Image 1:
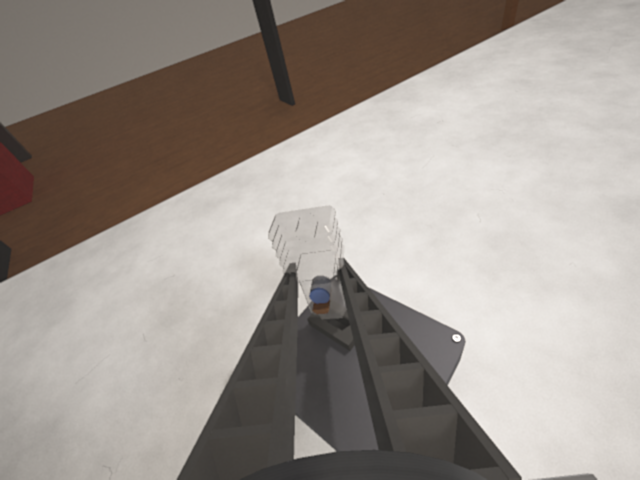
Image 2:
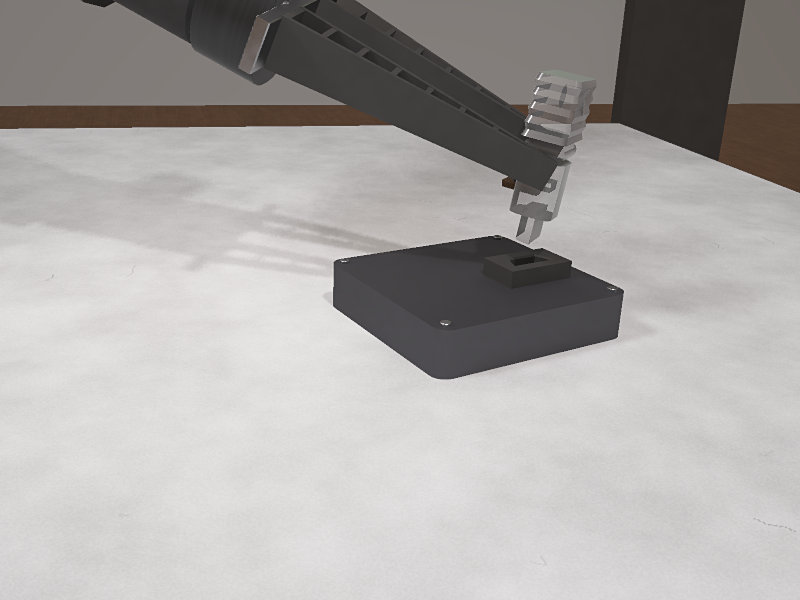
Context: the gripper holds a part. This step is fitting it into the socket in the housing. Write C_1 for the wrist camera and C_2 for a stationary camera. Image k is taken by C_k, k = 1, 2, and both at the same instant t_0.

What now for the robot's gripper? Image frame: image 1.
Swing the part's top 8.6° closer to the camera, pivoting on its bottom. Turn it 33.9° clockwise, as seen from its top. Move the part 0.17 cm right and 0.14 cm farther from the camera. Then slide it straight in.
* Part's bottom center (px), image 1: [332, 314]
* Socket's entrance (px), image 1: [336, 319]
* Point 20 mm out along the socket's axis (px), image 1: [331, 301]
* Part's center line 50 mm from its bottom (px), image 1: [311, 253]
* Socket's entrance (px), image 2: [528, 259]
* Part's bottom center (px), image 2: [526, 238]
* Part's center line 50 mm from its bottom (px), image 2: [555, 127]
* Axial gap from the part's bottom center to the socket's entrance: 0.90 cm
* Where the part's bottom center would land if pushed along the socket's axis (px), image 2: [525, 257]
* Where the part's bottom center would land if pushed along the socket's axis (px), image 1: [334, 321]
